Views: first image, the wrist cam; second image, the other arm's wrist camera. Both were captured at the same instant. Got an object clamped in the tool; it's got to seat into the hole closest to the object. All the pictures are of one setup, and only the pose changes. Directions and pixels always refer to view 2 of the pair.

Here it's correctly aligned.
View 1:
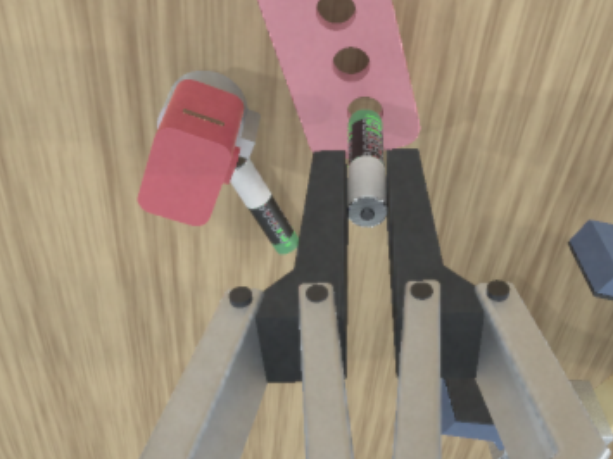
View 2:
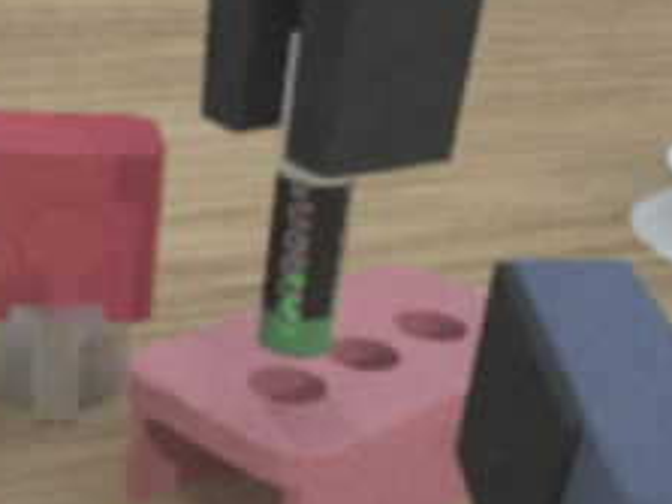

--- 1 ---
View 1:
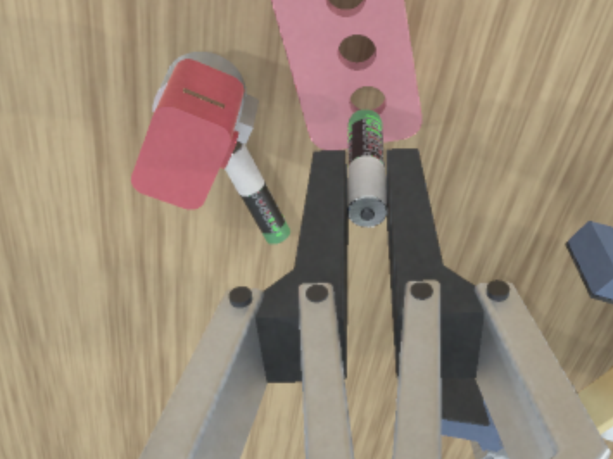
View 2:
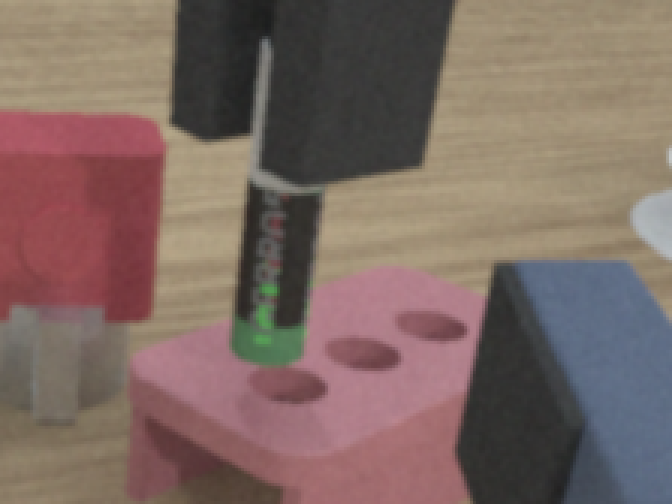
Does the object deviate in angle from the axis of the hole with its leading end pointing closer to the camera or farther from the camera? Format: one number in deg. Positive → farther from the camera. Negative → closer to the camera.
0
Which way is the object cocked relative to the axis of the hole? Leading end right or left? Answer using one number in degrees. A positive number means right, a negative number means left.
0
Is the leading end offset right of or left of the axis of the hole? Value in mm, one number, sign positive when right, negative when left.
-4
